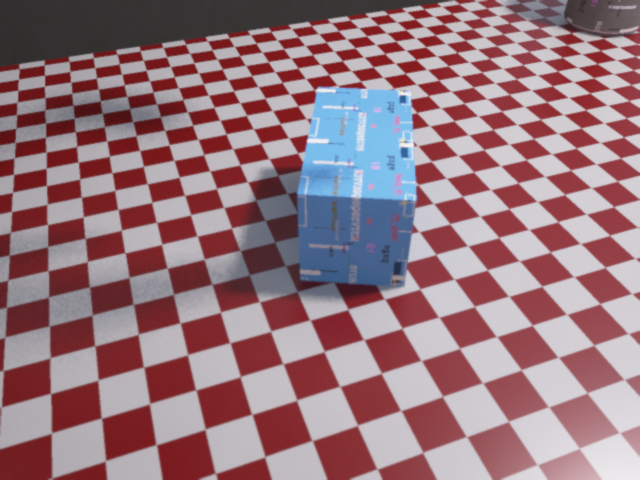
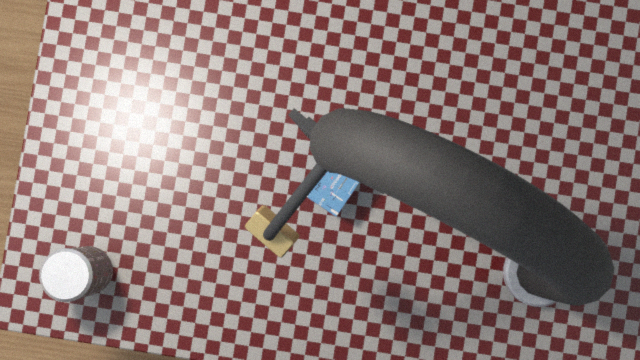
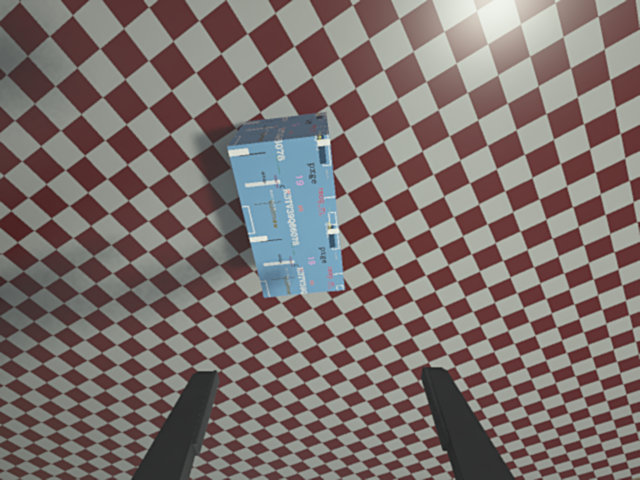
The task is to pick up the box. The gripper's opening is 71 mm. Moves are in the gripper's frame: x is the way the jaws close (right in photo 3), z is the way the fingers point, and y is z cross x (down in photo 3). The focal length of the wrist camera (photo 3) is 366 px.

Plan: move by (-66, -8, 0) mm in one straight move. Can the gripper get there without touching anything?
Yes.

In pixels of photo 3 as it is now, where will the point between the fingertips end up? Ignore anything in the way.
(124, 361)

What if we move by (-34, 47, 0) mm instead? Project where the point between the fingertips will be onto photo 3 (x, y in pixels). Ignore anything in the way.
(239, 451)

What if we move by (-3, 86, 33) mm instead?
(314, 431)

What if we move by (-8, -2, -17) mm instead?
(296, 414)

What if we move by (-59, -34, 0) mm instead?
(122, 301)
